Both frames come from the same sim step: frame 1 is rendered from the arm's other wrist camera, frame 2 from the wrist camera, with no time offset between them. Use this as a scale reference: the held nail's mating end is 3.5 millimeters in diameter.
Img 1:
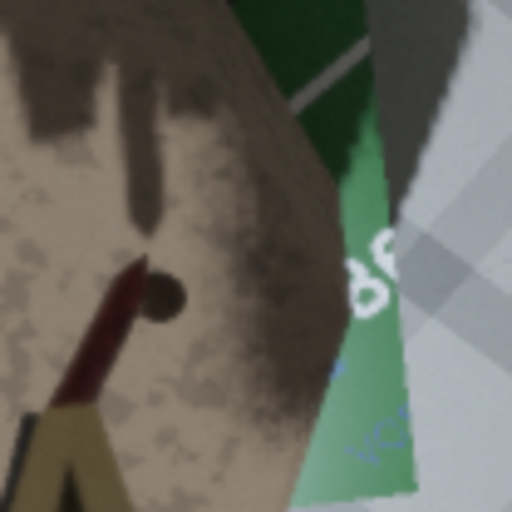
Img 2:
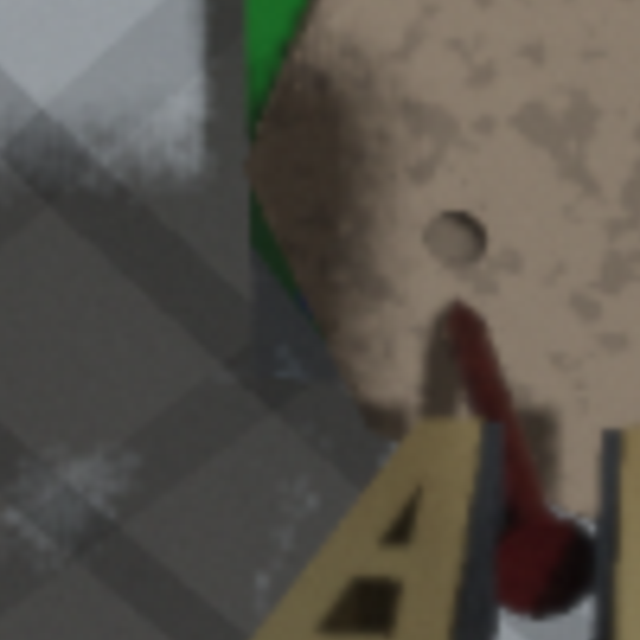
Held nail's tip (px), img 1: [145, 256]
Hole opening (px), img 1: [158, 297]
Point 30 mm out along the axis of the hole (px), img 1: [134, 469]
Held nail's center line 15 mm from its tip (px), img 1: [98, 351]
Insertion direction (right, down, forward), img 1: [0.01, -0.26, 0.96]
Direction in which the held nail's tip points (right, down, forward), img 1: [0.21, -0.40, 0.89]
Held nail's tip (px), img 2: [456, 300]
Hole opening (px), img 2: [455, 238]
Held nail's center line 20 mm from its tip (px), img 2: [493, 413]
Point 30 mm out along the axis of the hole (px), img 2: [418, 451]
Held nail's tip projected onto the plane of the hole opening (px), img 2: [458, 290]
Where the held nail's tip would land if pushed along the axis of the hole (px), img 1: [146, 249]
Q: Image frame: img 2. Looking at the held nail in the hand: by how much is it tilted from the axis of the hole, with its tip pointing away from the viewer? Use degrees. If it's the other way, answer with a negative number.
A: 8
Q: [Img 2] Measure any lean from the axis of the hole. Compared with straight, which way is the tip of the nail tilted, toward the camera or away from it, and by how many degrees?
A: Away from the camera, 8°
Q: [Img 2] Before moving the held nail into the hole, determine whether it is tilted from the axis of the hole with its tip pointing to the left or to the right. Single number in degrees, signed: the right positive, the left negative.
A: -12
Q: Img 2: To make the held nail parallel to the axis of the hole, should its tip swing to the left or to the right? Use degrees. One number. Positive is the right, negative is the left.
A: 12
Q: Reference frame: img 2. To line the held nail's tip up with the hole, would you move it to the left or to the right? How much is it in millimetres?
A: Left, 1 mm
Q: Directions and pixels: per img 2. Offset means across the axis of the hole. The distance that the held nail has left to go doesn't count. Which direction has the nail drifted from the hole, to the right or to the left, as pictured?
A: It has drifted to the right.
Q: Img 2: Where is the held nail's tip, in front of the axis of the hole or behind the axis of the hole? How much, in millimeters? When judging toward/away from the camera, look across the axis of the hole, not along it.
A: Behind, 5 mm
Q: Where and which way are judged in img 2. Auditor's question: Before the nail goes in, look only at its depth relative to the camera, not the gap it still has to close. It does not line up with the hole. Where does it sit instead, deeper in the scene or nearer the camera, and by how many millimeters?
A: Deeper in the scene, 5 mm
